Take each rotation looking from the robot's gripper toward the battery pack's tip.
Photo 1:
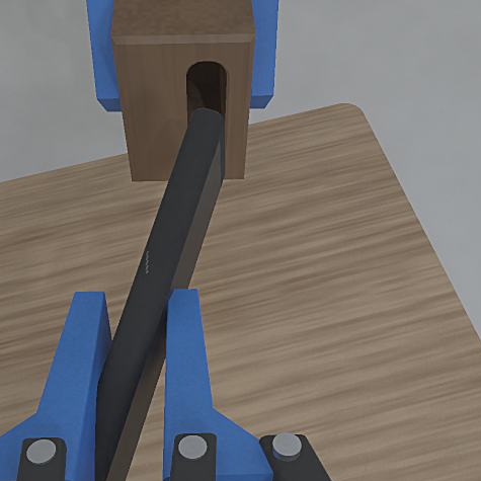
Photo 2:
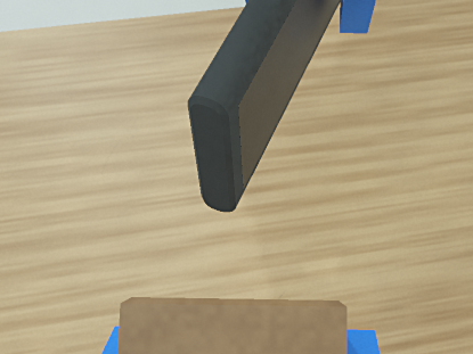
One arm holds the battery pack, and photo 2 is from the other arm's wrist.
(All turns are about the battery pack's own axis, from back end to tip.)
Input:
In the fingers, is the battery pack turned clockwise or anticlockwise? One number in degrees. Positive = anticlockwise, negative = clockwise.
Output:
3
